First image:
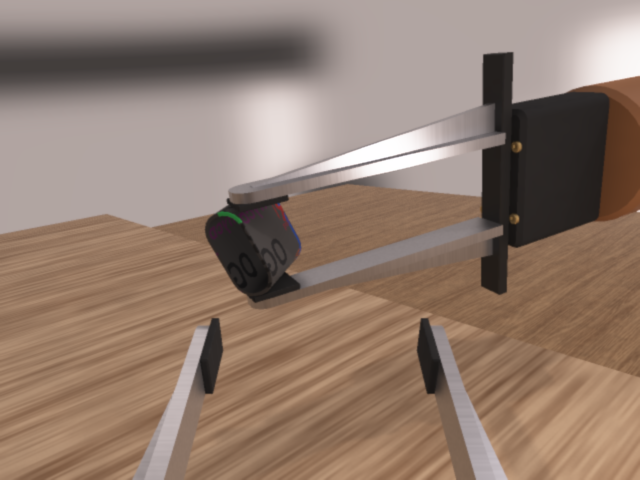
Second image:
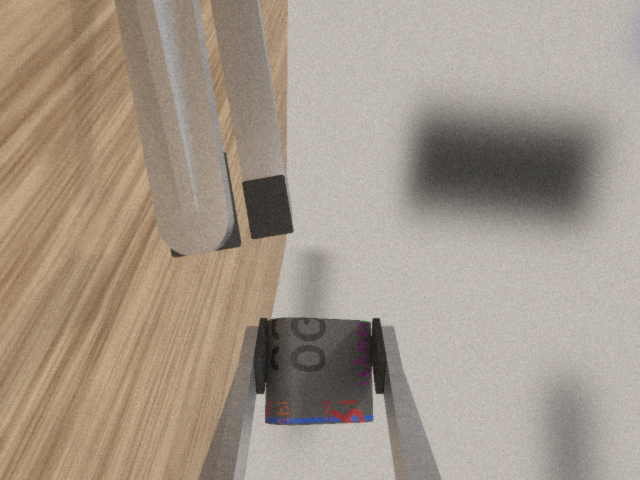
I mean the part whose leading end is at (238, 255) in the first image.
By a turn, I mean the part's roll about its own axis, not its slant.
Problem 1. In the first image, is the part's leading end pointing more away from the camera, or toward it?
toward

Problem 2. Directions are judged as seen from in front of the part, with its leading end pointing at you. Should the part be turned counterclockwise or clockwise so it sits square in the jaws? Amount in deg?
23° clockwise
